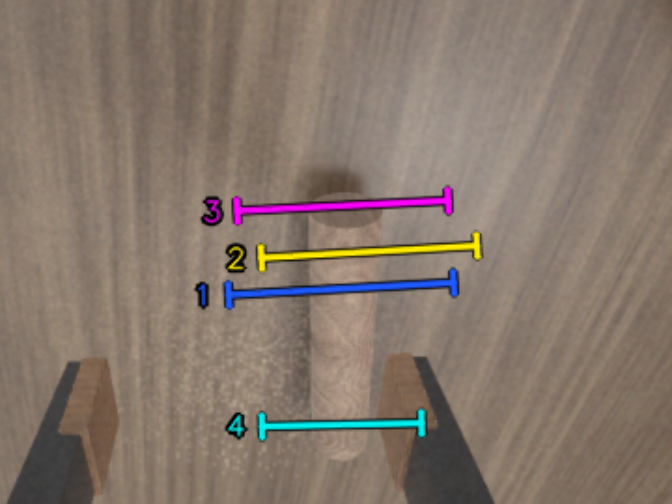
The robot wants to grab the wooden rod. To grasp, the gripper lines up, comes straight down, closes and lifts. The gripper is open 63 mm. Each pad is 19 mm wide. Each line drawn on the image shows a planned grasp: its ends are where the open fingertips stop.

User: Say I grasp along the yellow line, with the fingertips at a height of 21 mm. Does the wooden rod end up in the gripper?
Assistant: No
